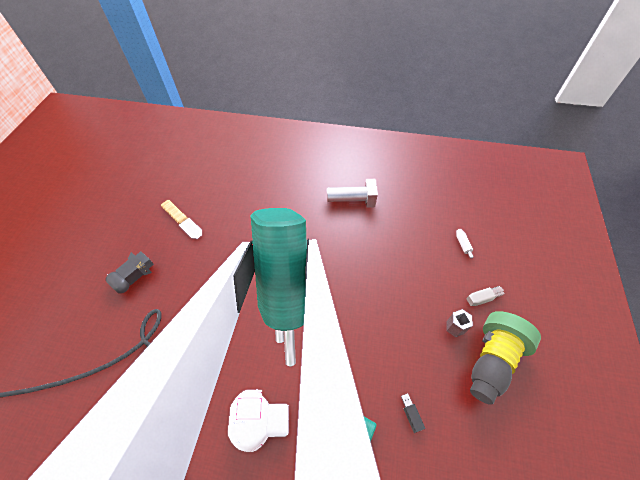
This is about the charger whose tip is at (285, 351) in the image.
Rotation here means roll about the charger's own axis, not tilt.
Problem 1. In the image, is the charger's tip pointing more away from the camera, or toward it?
Away

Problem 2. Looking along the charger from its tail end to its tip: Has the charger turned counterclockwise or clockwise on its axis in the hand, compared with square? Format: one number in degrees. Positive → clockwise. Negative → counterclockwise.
-18.4

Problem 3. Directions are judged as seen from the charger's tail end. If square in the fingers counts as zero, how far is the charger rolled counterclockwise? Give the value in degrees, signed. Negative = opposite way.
18.4

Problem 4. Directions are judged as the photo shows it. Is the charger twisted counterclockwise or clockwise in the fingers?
Counterclockwise

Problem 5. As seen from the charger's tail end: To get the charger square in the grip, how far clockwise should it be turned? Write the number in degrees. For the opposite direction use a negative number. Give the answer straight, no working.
18.4
